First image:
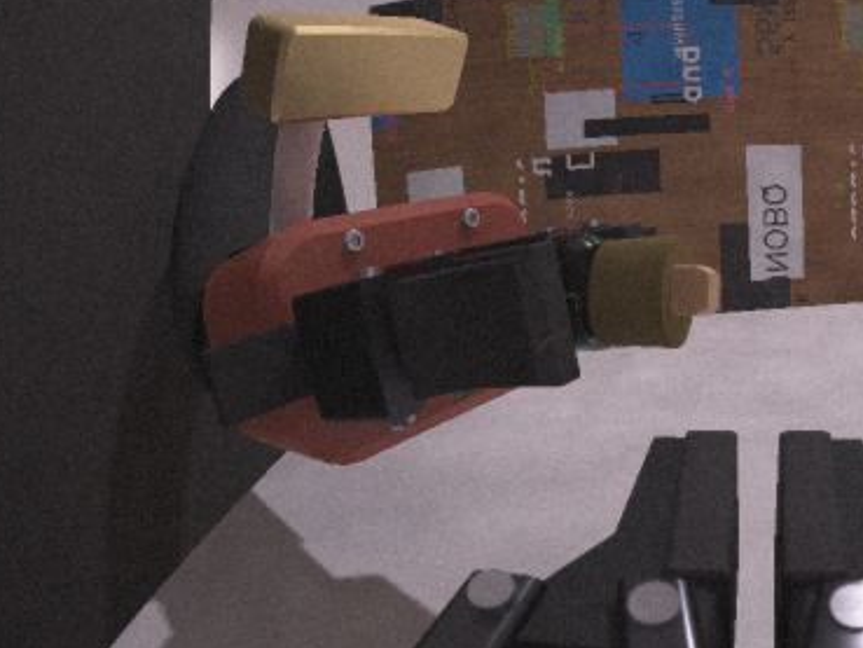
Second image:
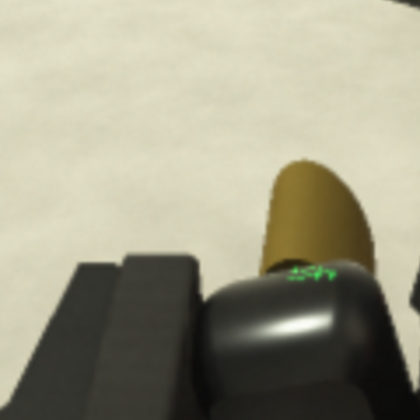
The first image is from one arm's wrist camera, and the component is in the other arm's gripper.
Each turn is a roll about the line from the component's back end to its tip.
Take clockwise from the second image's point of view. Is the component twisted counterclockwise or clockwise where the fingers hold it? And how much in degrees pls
counterclockwise, 17°
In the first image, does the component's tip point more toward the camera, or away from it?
toward
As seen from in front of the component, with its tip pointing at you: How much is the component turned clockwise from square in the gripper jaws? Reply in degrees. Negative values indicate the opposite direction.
17
